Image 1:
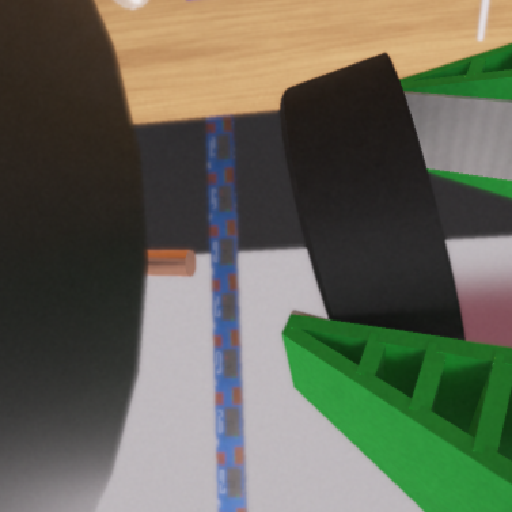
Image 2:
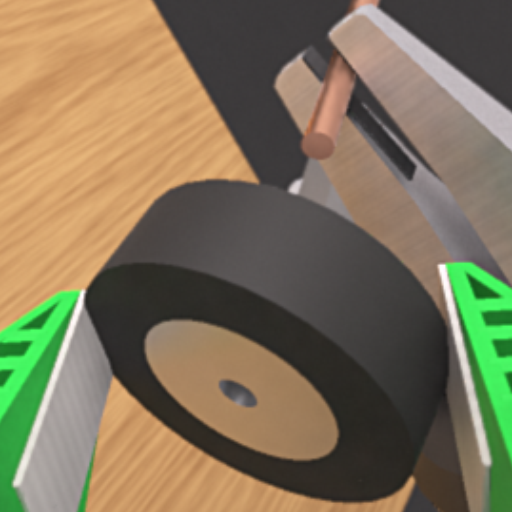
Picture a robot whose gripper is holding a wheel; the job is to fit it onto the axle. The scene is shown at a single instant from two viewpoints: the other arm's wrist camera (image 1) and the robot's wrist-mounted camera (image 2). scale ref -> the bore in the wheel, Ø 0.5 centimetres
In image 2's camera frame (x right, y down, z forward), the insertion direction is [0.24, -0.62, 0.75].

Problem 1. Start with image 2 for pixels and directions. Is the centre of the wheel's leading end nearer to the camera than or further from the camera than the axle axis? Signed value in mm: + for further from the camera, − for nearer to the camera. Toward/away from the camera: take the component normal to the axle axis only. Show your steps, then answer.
Image 2: leading end at [289, 304], axle at [318, 146]
Image 1: leading end at [323, 233], axle at [190, 263]
Let g be the gap along the axis, d the offset away from image 2's camera, and s the offset to the right in image 2
s ≈ 2.6 mm
In image 2 it looks 19.6 mm out along the axis: 0.59 g + 0.81 d - 0.02 s = 19.6
In image 1 it looks 19.2 mm out along the axis: 0.91 g - 0.23 d - 0.35 s = 19.2
Solving: g = 23.8 mm, d = 6.9 mm
Final answer: 6.9
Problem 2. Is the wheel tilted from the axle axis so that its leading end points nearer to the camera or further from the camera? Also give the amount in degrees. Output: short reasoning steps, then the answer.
Leading end at [289, 304]
10 mm back along its center line: [253, 367]
If it were straight, that would be at [271, 365]
The difference has a component of 9.8 px further from the camera
At about 5.49 px/mm, that's 9.8 / 5.49 = 1.8 mm
Its tail end leans asin(1.8 / 10) = 10° that way, so its leading end points nearer to the camera
Final answer: Nearer, 10°
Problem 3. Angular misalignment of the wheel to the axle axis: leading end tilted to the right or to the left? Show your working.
Leading end at [289, 304]
10 mm back along its center line: [253, 367]
If it were straight, that would be at [271, 365]
The difference has a component of 17.1 px to the left
At about 8.66 px/mm, that's 17.1 / 8.66 = 2.0 mm
Its tail end leans asin(2.0 / 10) = 12° that way, so its leading end points to the right
Final answer: Right
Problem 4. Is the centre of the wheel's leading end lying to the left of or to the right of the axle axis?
Right
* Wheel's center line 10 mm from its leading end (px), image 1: [394, 214]
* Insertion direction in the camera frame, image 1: [-0.91, -0.02, 0.41]
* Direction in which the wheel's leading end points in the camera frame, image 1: [-0.91, 0.24, 0.33]
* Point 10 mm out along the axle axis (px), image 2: [304, 189]
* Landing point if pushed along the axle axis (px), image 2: [323, 188]
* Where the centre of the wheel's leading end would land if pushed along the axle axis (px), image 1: [176, 235]
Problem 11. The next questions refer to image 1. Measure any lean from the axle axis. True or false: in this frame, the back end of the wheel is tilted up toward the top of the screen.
True
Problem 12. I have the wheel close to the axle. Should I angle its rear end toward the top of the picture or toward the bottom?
Bottom
